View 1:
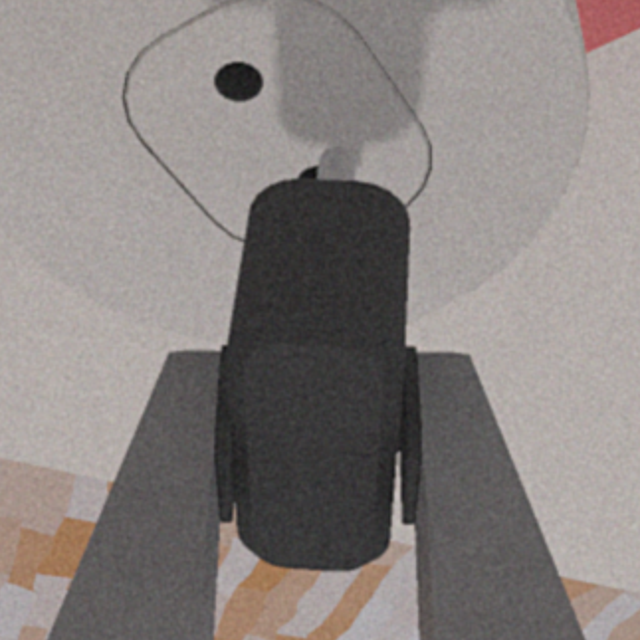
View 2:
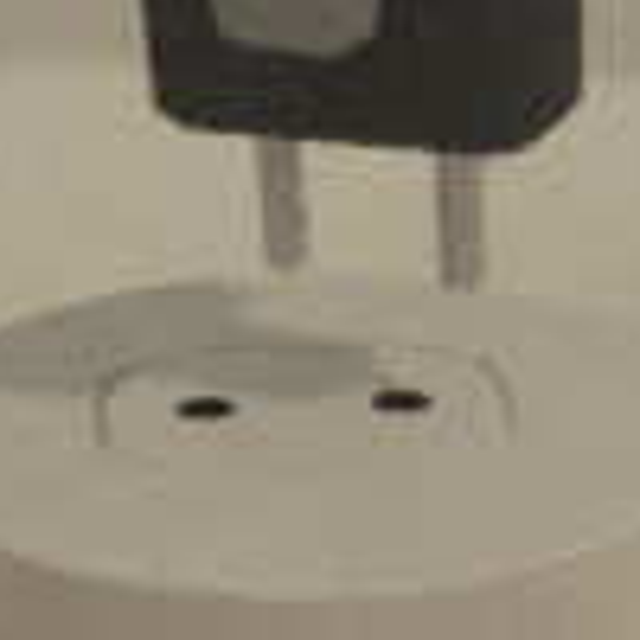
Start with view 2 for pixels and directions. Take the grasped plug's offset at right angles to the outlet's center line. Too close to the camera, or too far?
Too far.

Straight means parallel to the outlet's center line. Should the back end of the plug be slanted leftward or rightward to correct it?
It should be slanted rightward.

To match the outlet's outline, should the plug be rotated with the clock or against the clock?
against

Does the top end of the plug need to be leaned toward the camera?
No

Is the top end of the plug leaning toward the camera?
Yes

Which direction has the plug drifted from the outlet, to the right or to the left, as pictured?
It has drifted to the right.

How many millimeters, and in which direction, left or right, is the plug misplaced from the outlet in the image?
6.8 mm, right

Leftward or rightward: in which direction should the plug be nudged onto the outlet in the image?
Leftward
